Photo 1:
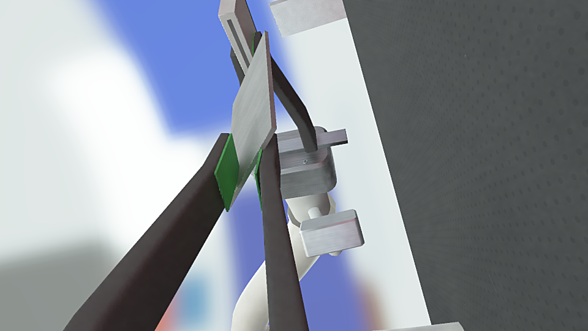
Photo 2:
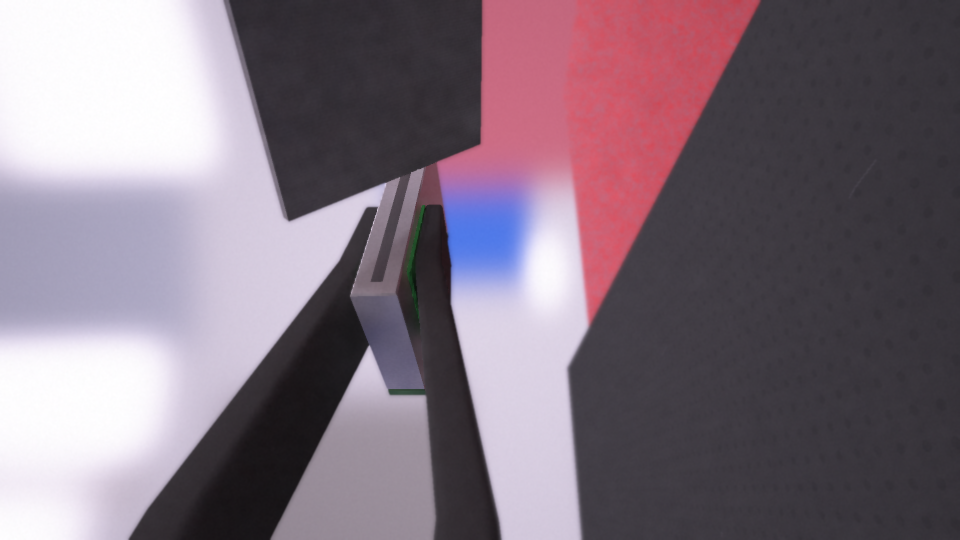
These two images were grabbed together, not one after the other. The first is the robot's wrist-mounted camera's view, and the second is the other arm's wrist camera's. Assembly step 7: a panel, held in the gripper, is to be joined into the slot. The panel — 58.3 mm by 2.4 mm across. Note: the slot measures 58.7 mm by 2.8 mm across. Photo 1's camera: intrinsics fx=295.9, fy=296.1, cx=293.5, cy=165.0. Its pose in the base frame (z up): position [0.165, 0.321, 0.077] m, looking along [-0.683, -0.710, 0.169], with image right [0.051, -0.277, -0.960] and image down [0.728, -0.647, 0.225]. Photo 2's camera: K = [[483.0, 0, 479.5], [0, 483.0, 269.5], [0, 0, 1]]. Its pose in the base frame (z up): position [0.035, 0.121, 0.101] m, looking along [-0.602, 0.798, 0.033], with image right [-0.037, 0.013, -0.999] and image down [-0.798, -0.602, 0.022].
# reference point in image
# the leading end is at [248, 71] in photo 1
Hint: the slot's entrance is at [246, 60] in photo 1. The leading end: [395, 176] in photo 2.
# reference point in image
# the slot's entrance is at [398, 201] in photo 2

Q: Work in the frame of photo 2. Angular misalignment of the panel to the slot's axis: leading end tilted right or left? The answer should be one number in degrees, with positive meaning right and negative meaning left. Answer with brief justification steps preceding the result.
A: Leading end at [395, 176]
30 mm back along its center line: [381, 46]
If it were straight, that would be at [366, 52]
The difference has a component of 16.9 px right
At about 4.88 px/mm, that's 16.9 / 4.88 = 3.5 mm
Its tail end leans asin(3.5 / 30) = 7° that way, so its leading end points left
Answer: -7
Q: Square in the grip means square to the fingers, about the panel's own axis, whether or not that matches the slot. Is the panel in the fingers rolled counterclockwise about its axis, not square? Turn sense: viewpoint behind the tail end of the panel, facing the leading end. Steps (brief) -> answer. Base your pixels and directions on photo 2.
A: Across its leading end, its midline runs from [286, 220] to [477, 143]
Square in the fingers, that would run from [341, 240] to [432, 133]
So it's rolled about 31° clockwise
Answer: No
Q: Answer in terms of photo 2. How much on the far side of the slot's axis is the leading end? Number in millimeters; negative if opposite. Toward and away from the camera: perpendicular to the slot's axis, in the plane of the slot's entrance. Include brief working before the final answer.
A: Photo 2: leading end at [395, 176], slot at [398, 201]
Photo 1: leading end at [248, 71], slot at [246, 60]
Let g be the gap along the axis, d the offset away from photo 2's camera, and s the offset to the right in photo 2
s ≈ 0.7 mm
In photo 2 it looks 6.0 mm out along the axis: 0.82 g + 0.58 d = 6.0
In photo 1 it looks 6.6 mm out along the axis: 0.58 g - 0.61 d - 0.54 s = 6.6
Solving: g = 9.2 mm, d = -2.7 mm
Answer: -2.7
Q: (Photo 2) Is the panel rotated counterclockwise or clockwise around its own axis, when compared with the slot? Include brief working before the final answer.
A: Across its leading end, its midline runs from [286, 220] to [477, 143]
Matched to the slot, that would run from [367, 242] to [414, 132]
So it's rolled about 41° clockwise
Answer: Clockwise
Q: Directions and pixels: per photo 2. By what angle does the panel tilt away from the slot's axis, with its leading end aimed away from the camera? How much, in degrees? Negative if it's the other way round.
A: -6
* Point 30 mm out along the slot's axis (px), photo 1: [244, 89]
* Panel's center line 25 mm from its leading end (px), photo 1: [248, 91]
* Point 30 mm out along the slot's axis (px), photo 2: [372, 91]
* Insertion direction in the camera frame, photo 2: [0.08, 0.71, 0.70]
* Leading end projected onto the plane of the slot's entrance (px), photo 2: [402, 206]
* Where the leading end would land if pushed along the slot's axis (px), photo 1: [249, 62]
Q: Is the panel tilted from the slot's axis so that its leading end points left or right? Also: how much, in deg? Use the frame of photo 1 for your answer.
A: 1 deg left
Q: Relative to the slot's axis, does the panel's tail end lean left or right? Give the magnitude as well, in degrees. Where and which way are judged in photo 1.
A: 1 deg right
